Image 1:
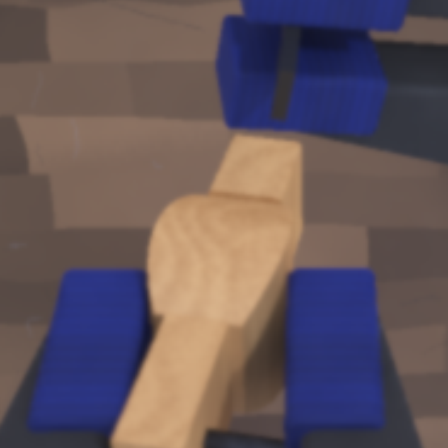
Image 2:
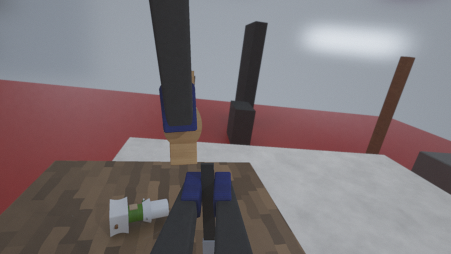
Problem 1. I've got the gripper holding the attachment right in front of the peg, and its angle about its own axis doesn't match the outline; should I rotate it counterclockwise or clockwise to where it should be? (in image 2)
Rotate it 10.4° clockwise.
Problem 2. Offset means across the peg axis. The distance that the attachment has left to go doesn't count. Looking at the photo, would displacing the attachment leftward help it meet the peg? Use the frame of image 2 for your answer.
No
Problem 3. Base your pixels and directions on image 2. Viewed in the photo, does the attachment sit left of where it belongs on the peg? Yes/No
Yes
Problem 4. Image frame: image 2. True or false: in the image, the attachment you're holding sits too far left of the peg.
True
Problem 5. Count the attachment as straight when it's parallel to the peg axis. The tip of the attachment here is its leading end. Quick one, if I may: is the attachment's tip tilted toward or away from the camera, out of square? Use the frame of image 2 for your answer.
Toward
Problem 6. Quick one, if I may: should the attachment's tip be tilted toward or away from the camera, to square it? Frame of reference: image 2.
Away
